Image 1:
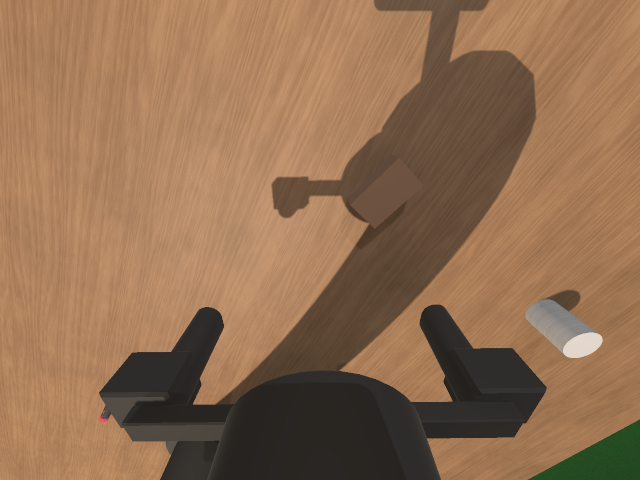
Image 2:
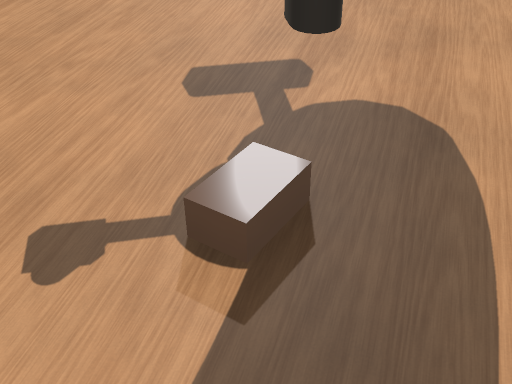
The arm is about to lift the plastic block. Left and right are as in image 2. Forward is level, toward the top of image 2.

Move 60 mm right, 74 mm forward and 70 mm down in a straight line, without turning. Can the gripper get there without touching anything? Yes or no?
Yes
